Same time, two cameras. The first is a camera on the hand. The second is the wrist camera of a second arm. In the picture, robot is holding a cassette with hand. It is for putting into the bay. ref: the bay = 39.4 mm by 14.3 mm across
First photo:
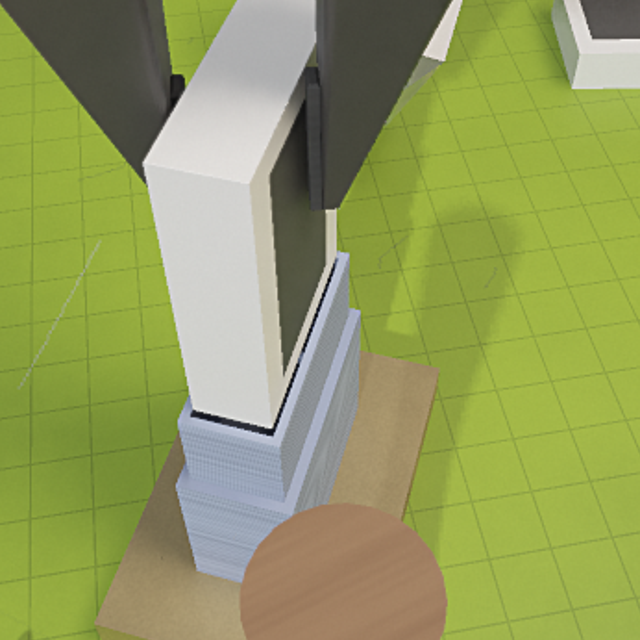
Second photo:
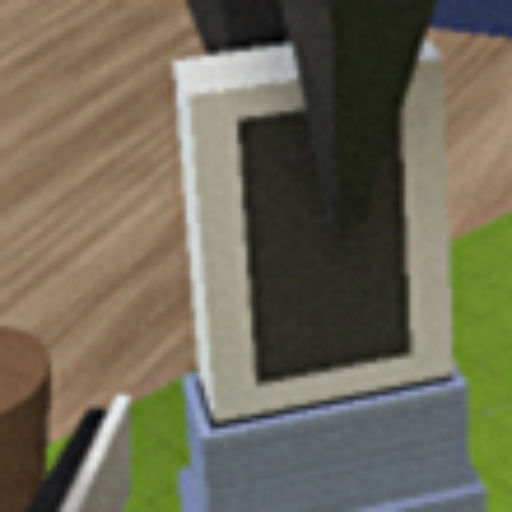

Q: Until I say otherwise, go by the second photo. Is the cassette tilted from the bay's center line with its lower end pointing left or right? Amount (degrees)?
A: 0°

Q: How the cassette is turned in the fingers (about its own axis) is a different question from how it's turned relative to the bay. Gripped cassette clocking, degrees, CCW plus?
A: -21°

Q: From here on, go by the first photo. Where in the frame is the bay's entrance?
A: (268, 332)

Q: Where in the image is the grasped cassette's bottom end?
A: (269, 327)

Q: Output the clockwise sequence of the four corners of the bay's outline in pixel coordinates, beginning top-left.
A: (265, 242), (339, 258), (273, 437), (189, 416)

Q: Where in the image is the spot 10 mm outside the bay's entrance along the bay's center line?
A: (265, 295)

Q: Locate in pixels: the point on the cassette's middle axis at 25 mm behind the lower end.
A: (260, 228)

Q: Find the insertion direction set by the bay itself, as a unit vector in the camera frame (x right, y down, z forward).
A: [0.00, 0.63, 0.77]

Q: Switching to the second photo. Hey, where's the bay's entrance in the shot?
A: (323, 380)

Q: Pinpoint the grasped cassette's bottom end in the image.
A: (325, 375)

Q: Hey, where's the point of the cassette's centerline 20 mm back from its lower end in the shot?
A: (319, 262)

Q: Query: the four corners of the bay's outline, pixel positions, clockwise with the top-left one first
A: (194, 379), (427, 334), (454, 381), (210, 430)

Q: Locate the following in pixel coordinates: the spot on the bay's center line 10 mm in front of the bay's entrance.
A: (320, 324)

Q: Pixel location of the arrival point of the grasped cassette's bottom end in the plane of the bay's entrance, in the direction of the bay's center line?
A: (325, 379)

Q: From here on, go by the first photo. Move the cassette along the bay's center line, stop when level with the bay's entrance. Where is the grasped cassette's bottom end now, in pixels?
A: (269, 330)
